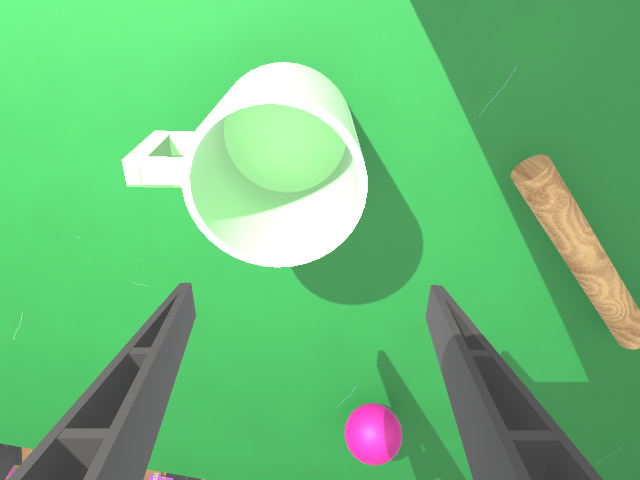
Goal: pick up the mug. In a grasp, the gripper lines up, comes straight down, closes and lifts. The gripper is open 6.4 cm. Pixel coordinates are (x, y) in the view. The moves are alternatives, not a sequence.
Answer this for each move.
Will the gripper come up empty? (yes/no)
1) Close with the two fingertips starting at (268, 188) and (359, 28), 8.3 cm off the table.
yes
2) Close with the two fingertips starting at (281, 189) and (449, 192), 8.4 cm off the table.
yes
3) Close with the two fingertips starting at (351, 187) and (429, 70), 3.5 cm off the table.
yes
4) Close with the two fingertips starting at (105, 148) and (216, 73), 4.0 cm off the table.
yes
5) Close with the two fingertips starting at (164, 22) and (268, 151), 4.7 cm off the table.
no
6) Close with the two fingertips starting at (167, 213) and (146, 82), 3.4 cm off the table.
no
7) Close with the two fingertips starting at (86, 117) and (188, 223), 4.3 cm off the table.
yes
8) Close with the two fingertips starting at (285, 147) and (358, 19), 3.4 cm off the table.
no
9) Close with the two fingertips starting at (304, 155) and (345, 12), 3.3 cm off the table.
no
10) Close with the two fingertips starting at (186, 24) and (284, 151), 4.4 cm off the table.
no
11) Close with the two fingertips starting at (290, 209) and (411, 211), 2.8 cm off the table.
yes
